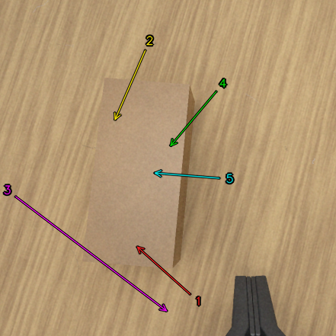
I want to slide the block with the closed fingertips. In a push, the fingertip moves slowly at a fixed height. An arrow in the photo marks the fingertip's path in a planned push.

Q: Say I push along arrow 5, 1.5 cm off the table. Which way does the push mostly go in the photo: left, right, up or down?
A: left

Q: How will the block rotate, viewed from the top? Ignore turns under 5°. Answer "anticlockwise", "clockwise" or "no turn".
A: no turn
